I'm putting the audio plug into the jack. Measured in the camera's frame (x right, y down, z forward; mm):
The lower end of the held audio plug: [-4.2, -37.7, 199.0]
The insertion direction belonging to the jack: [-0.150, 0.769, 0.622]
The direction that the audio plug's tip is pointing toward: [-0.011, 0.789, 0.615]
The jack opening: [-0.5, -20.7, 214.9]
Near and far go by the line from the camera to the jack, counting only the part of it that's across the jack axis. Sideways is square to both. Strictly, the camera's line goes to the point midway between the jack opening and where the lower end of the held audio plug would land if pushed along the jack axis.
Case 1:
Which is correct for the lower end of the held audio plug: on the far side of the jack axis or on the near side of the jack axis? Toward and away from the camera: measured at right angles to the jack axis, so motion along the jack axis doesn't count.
Near side
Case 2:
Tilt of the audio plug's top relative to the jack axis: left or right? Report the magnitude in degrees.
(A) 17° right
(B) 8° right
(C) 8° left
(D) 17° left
C
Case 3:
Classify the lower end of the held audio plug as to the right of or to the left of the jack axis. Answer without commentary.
Left
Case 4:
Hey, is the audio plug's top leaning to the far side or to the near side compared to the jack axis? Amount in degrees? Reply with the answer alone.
0°
